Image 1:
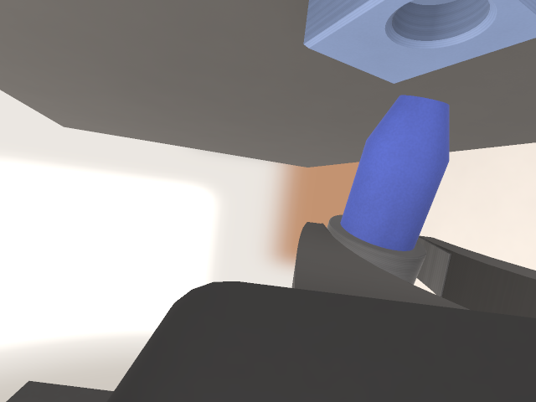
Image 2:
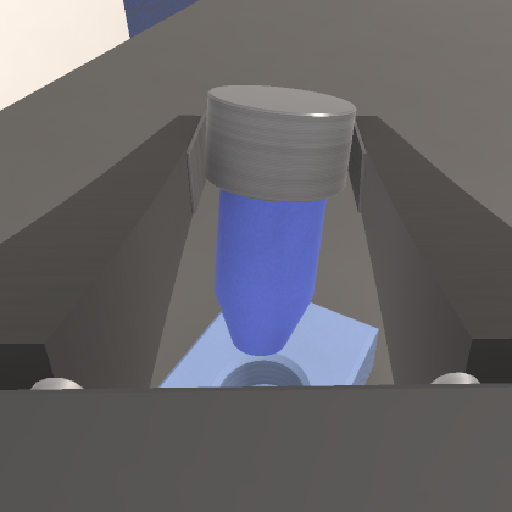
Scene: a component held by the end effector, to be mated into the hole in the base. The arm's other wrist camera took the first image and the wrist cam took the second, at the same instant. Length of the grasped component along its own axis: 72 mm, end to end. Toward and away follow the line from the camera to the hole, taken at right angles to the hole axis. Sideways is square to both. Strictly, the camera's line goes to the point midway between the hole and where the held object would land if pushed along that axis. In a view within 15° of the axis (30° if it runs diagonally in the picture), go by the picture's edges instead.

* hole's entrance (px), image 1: [436, 24]
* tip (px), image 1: [423, 100]
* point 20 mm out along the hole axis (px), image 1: [429, 83]
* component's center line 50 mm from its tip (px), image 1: [376, 231]
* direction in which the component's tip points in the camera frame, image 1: [0.22, -0.93, -0.29]
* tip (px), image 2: [259, 338]
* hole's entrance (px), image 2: [260, 394]
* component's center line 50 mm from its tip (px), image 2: [274, 180]
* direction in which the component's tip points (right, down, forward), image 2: [-0.11, 0.94, 0.32]
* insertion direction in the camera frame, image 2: [-0.02, 0.82, 0.57]
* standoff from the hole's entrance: 2.52 cm
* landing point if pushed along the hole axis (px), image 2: [261, 388]
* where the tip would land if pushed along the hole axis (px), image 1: [433, 27]
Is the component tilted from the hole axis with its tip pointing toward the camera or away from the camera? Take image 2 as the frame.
toward
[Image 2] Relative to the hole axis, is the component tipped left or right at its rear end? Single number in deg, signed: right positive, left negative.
7
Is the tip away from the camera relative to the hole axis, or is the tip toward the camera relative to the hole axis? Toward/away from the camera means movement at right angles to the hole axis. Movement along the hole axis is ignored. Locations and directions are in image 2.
away
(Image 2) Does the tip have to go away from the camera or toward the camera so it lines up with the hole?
toward
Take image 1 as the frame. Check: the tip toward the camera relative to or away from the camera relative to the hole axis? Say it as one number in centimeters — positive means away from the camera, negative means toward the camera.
0.17
